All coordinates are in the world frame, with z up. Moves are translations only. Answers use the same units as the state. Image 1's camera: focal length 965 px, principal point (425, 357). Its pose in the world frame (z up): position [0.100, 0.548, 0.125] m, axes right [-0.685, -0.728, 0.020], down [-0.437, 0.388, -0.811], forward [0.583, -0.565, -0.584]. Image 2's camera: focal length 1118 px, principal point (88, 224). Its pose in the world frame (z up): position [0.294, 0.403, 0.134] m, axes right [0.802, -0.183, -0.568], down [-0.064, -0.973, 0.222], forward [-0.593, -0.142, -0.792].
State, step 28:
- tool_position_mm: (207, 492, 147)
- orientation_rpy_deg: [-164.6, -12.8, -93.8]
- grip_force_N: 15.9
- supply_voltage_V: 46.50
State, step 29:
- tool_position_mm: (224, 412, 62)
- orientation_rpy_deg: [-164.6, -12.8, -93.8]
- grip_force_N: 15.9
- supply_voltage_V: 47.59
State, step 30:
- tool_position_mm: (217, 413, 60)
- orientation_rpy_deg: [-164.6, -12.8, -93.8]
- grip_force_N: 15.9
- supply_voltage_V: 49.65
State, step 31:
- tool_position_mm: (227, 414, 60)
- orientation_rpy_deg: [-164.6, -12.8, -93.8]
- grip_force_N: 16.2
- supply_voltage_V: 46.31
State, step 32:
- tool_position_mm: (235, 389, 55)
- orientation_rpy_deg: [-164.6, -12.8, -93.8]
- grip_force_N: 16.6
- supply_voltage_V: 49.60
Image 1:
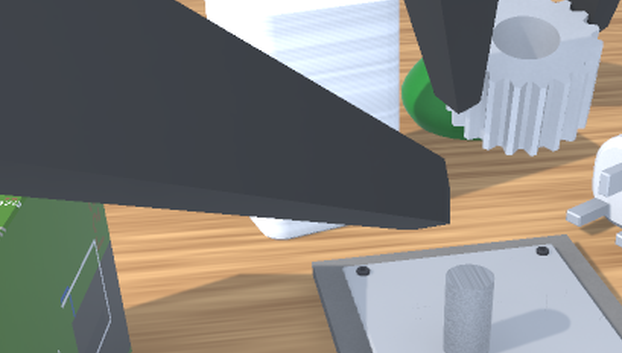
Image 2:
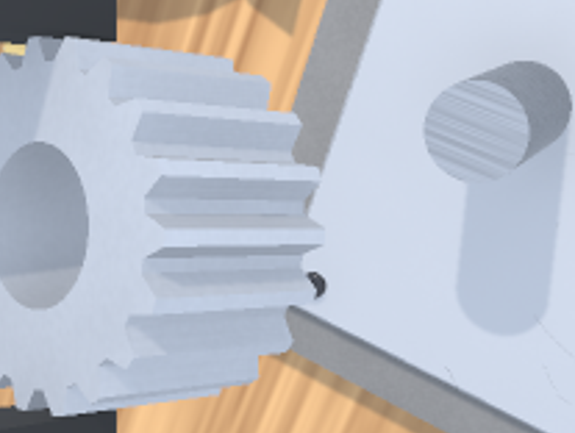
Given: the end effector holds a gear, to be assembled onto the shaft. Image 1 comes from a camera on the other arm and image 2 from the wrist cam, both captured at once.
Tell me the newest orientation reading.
[-164.6, -12.8, -93.8]
